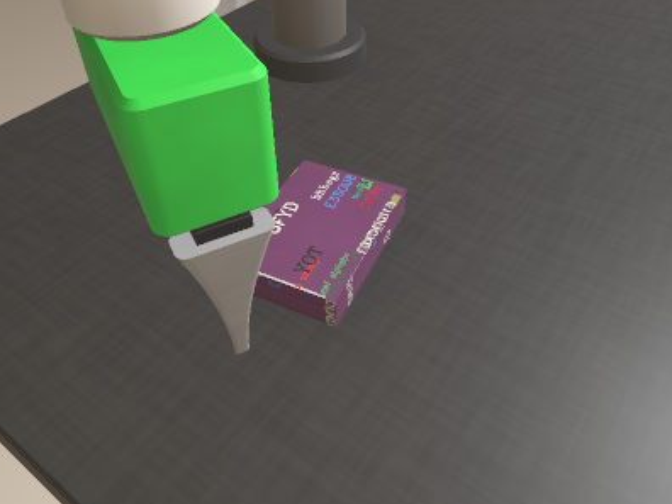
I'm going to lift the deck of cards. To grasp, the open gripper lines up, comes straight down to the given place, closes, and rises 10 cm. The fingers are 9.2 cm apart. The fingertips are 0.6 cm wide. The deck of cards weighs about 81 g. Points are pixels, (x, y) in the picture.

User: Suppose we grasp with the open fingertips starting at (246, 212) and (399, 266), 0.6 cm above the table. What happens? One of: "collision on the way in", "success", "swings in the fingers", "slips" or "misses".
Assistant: success
